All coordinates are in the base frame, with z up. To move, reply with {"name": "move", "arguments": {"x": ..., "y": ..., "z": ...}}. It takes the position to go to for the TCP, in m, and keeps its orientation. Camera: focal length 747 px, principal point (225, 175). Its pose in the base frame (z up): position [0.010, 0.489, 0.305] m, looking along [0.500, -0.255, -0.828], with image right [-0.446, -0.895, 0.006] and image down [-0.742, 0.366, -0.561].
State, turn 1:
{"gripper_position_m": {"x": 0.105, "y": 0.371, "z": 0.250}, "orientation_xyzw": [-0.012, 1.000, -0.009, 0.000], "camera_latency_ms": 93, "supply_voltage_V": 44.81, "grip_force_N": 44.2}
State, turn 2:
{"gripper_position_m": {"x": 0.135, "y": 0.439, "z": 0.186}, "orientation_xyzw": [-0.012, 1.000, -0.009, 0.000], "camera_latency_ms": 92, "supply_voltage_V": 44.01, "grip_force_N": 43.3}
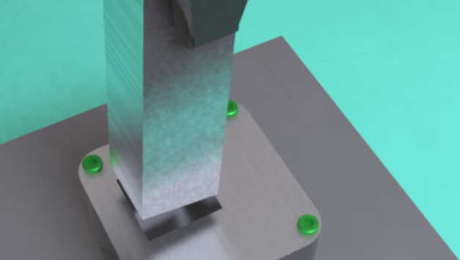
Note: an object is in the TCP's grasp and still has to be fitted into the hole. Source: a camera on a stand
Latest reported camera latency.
92 ms
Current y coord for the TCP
0.439 m
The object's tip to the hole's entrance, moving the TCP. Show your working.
Now at {"x": 0.135, "y": 0.439, "z": 0.186}
Move by {"x": 0.000, "y": -0.001, "z": -0.009}
x: 0.135 + 0.000 = 0.135
y: 0.439 - 0.001 = 0.438
z: 0.186 - 0.009 = 0.177
So: {"name": "move", "arguments": {"x": 0.135, "y": 0.438, "z": 0.177}}
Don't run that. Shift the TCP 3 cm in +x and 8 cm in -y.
{"name": "move", "arguments": {"x": 0.165, "y": 0.359, "z": 0.186}}
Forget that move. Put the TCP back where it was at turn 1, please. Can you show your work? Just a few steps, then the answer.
Now at {"x": 0.135, "y": 0.439, "z": 0.186}
Move by {"x": -0.030, "y": -0.068, "z": 0.064}
x: 0.135 - 0.030 = 0.105
y: 0.439 - 0.068 = 0.371
z: 0.186 + 0.064 = 0.250
So: {"name": "move", "arguments": {"x": 0.105, "y": 0.371, "z": 0.250}}
